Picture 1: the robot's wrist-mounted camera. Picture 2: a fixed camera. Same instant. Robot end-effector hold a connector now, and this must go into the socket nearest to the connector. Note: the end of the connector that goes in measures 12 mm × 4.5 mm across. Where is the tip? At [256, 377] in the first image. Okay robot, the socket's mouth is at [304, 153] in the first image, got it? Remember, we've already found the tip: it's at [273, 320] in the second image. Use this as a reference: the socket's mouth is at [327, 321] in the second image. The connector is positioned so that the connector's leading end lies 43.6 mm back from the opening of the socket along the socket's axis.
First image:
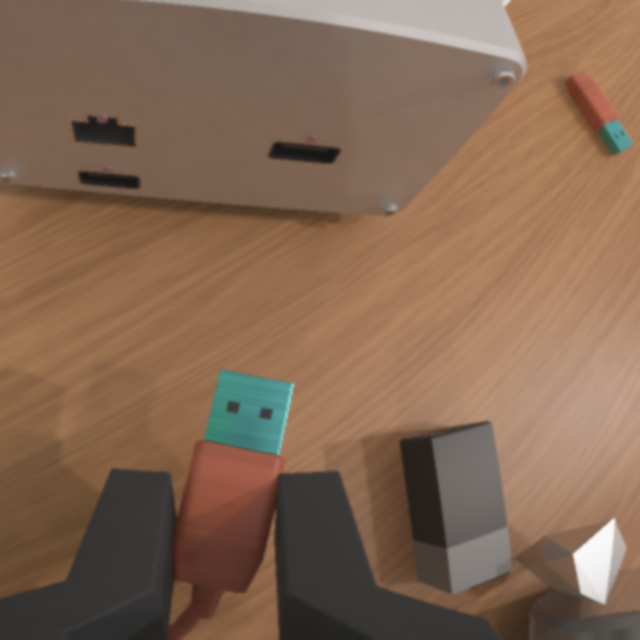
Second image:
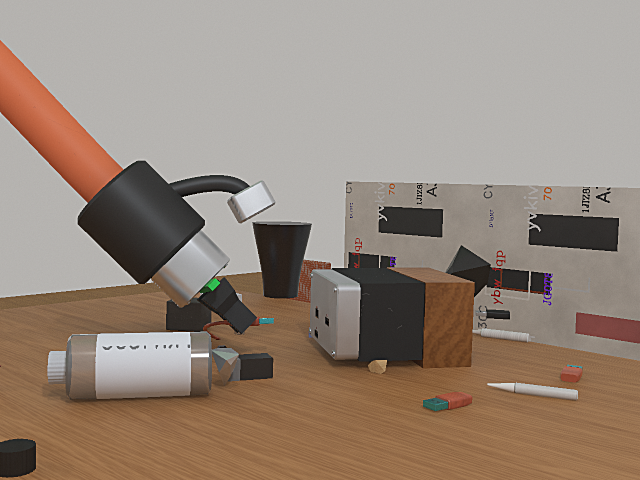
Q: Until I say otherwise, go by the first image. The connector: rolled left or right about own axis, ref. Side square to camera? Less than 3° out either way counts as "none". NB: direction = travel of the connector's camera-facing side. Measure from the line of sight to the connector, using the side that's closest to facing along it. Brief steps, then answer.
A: Across its tip, its midline runs from [220, 370] to [292, 384]
Square to the camera, that would run from [220, 370] to [292, 384]
So it's rolled about 0°
=> none

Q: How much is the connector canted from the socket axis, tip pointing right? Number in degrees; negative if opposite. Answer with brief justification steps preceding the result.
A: Tip at [256, 377]
30 mm back along its center line: [216, 552]
If it were straight, that would be at [254, 557]
The difference has a component of 37.5 px left
At about 6.43 px/mm, that's 37.5 / 6.43 = 5.8 mm
Its tail end leans asin(5.8 / 30) = 11° that way, so its tip points right
=> +11

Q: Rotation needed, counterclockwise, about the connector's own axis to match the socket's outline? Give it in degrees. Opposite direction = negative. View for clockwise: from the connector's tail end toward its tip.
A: -10

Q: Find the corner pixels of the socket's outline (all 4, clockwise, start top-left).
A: [276, 142], [338, 149], [330, 162], [270, 156]

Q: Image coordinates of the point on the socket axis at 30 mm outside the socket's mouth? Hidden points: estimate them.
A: [311, 300]

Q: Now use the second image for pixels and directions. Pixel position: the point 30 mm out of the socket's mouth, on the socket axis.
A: [291, 322]

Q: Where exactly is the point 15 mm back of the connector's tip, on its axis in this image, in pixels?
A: [255, 321]

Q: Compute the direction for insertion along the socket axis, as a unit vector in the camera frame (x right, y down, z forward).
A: [0.98, 0.01, 0.22]

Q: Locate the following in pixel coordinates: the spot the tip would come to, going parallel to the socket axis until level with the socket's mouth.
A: [324, 319]

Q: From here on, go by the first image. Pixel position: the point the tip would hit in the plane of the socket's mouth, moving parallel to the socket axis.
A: [256, 149]

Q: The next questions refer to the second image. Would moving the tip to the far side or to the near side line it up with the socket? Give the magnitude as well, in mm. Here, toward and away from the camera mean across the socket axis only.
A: near side, 9.4 mm
